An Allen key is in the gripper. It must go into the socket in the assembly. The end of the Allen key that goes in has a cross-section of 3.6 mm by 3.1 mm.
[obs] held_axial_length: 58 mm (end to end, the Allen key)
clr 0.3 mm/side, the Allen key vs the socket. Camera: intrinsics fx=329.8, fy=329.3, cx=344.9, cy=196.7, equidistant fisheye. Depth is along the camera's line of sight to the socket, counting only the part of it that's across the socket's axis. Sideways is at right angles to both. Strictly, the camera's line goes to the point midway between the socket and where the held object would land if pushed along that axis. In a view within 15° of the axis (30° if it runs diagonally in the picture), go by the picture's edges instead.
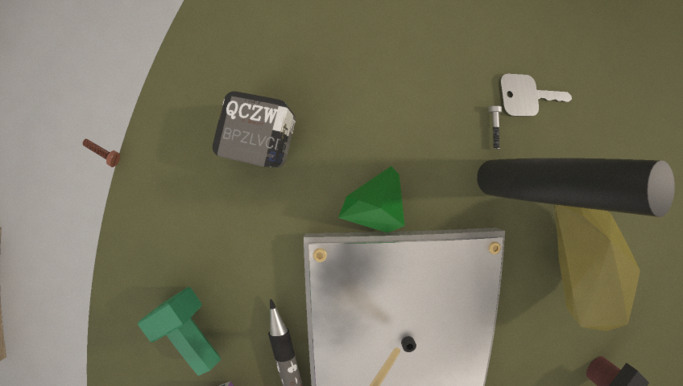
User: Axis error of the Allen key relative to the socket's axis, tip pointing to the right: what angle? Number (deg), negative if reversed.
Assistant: +22
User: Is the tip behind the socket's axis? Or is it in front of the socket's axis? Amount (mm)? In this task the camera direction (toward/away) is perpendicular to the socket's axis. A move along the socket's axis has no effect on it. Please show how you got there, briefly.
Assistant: Tip at (397, 350), socket at (409, 347)
Gap along the axis ≈ 11.4 mm
Pushed straight in, it lands at (393, 339)
Its miss has a component of 12.9 px toward the viewer
Scale that way ≈ 1.6 px/mm
Offset = 12.9 / 1.6 = 8.1 mm
=> in front, 8.1 mm
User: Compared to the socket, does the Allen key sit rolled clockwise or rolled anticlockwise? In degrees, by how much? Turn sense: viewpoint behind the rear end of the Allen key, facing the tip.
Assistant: Can't tell exactly from this view: probably between 25° clockwise and 17° anticlockwise. A closer look or another angle would help.
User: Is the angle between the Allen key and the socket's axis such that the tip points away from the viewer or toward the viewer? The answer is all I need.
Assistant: away
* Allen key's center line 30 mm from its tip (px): (377, 381)
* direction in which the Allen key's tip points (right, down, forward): [0.40, -0.02, 0.92]
